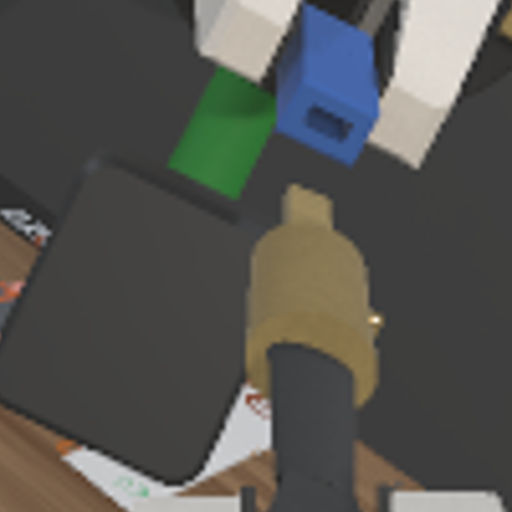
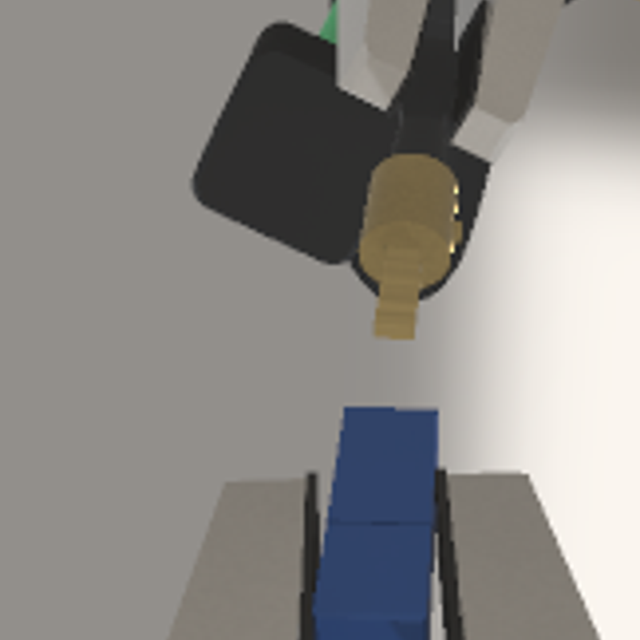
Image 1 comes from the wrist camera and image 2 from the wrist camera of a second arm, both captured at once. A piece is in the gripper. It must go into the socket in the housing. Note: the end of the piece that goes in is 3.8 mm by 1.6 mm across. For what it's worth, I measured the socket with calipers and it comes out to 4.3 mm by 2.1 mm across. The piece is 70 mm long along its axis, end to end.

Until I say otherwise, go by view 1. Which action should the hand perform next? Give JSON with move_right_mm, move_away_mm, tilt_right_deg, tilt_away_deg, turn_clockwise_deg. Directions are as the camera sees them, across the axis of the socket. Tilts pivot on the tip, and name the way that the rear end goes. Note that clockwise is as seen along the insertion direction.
{"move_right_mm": 2.0, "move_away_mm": -2.9, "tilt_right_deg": 0, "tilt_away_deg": -1, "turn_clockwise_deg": 4}
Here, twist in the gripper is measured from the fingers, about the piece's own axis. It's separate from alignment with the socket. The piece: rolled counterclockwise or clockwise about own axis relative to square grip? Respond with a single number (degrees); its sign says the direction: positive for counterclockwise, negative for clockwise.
-24
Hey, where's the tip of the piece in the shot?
(306, 198)
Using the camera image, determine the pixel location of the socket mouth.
(327, 123)
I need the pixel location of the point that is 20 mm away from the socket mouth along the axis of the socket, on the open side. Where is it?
(331, 212)
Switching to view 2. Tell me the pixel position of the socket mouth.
(392, 434)
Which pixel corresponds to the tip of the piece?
(394, 331)
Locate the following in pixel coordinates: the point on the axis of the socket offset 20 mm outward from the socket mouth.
(404, 307)
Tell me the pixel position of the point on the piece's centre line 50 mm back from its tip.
(424, 105)
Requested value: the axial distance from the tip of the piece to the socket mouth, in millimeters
10.1 mm
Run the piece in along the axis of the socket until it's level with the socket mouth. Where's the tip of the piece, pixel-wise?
(386, 398)
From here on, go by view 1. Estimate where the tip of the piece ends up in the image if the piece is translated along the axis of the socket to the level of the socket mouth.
(306, 154)
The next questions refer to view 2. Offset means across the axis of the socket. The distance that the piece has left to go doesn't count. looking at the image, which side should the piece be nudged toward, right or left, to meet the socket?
right
